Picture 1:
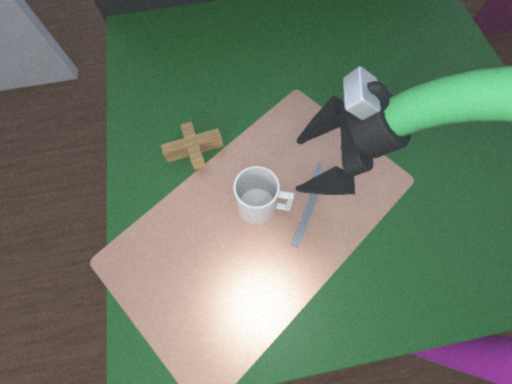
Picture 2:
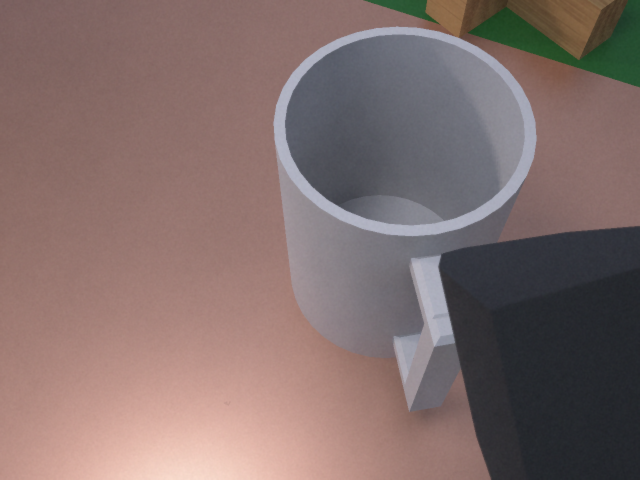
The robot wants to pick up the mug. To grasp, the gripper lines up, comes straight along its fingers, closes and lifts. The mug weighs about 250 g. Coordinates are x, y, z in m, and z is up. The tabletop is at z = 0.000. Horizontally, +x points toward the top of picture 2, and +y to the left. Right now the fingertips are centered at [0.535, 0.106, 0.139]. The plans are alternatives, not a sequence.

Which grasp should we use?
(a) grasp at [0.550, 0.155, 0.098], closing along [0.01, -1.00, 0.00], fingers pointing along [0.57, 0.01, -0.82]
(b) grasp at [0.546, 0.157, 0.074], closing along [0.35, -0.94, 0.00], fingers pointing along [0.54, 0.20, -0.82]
(b)

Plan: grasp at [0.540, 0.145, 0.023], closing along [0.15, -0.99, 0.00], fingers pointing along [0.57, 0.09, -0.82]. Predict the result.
It's held firmly, and lifts cleanly.

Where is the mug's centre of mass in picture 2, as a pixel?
[393, 232]
